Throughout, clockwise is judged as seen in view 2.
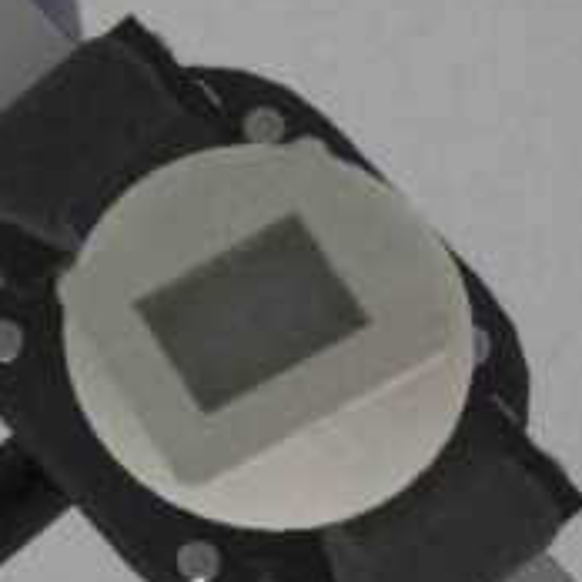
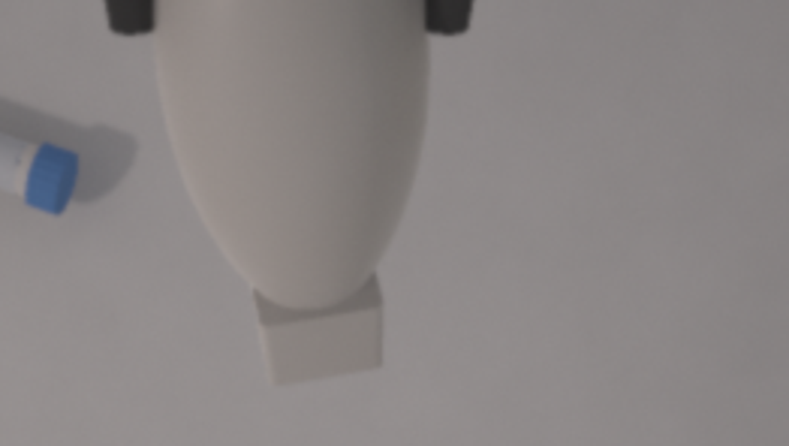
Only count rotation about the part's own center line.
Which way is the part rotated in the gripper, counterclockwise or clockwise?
counterclockwise

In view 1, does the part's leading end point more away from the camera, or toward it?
toward

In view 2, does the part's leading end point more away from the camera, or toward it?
away
